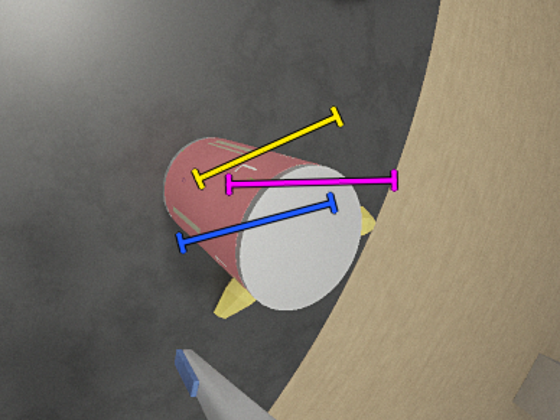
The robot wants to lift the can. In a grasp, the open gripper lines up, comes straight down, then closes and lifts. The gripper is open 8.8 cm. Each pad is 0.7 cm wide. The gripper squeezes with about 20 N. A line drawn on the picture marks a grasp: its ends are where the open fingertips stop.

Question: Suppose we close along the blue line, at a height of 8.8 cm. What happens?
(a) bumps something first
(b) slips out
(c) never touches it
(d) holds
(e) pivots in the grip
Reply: d
